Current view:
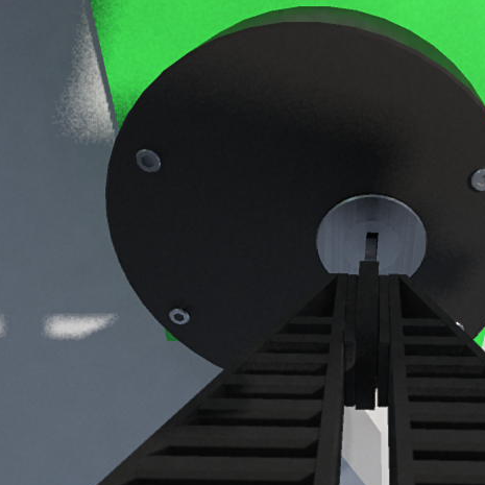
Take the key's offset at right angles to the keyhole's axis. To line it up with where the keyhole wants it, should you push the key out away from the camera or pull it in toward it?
Push out
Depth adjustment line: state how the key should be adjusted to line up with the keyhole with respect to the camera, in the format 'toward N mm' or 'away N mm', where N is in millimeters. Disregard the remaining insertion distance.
away 1.3 mm
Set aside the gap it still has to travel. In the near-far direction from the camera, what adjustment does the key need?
Move it farther from the camera.
